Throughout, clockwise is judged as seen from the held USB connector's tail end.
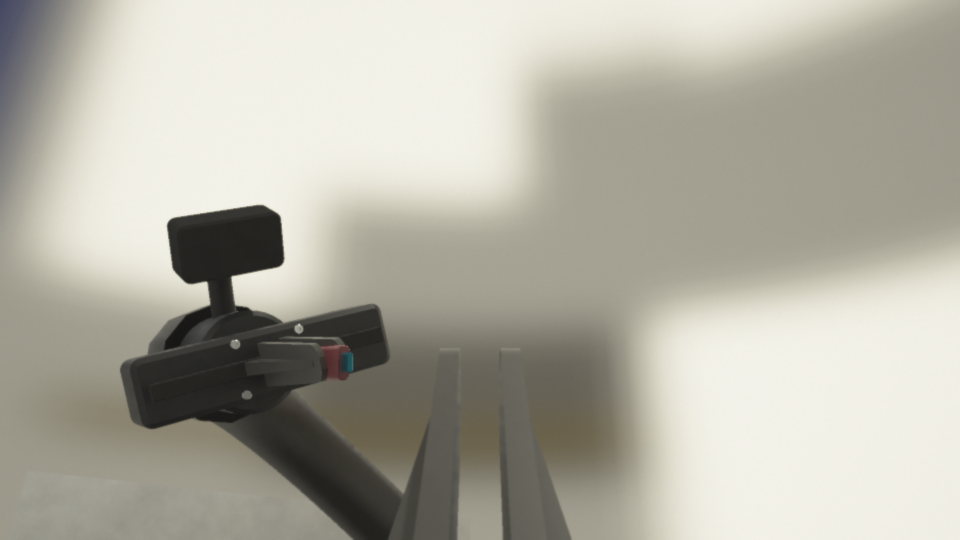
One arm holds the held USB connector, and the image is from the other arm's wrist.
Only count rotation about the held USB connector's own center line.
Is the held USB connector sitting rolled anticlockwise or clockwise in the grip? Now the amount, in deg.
anticlockwise, 15°

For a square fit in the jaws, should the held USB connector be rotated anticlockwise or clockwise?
clockwise
